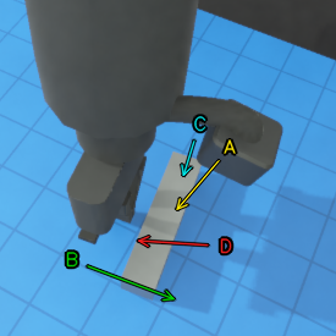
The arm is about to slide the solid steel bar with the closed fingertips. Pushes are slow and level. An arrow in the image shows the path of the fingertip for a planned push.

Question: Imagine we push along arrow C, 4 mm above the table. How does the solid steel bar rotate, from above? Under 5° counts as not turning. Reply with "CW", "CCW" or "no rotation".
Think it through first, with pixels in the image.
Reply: The push goes from (194, 140) to (183, 175).
In the image, it goes mostly down.
The center of mass is at (163, 222). Projected to the push's height, it's at (162, 227).
The push's line passes through the center of mass.
Pushing down, through the center of mass, slides it with almost no turn.
Answer: no rotation
